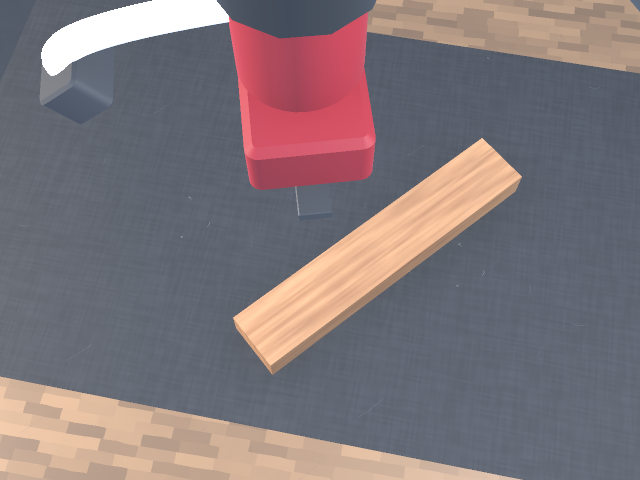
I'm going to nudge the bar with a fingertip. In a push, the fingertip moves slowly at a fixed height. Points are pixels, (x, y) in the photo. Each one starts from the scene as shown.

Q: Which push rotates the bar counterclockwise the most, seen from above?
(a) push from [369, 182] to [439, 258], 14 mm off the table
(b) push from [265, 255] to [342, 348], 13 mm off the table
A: (b)

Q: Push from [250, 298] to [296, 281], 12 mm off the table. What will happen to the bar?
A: It slides along with almost no turn.

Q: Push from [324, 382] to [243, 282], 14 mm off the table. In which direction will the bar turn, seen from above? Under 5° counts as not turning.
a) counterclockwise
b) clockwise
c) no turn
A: b

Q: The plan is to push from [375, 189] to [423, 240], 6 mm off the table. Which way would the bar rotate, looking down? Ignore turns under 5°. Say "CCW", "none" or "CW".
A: CW

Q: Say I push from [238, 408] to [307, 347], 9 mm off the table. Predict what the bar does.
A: It slides along with almost no turn.

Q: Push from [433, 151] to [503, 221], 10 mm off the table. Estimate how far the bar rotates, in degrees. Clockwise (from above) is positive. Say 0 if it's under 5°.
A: 24

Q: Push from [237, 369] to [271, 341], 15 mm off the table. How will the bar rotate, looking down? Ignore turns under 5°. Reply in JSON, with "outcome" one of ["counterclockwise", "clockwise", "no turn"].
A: {"outcome": "no turn"}
